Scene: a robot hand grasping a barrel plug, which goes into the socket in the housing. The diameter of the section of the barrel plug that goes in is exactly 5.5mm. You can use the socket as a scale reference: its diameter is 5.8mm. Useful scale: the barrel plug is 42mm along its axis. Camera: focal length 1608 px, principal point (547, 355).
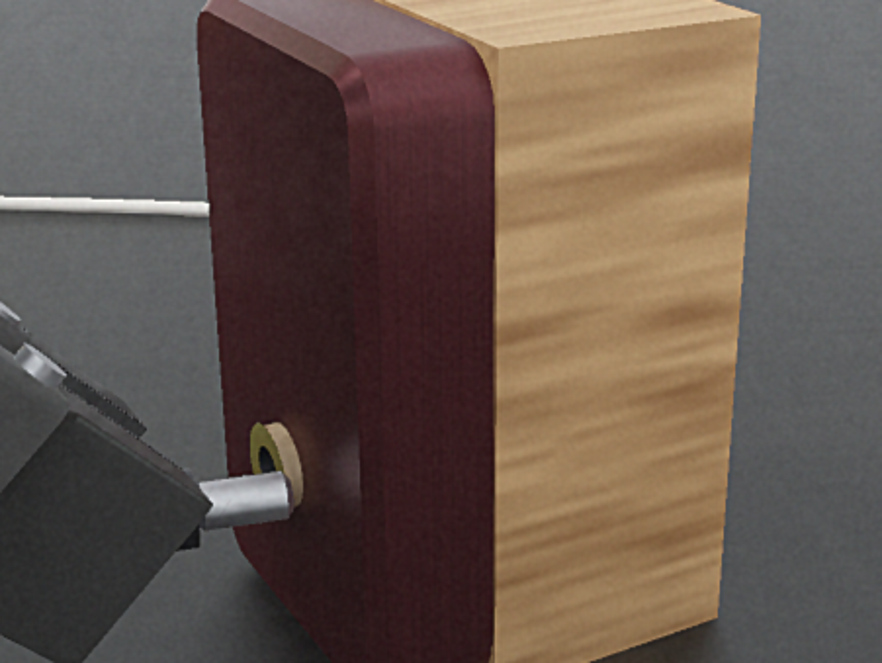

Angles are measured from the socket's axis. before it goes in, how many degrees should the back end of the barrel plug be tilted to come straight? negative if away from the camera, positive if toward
+10°

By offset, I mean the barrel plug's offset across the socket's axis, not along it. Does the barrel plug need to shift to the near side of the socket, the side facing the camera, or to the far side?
far

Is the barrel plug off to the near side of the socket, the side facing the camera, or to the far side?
near

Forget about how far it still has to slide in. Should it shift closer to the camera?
No

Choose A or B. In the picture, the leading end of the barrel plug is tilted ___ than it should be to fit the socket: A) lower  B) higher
A

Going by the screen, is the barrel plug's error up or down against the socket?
The error is down on the screen.

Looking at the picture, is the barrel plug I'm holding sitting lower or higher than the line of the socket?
lower

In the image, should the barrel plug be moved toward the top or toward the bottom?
Top
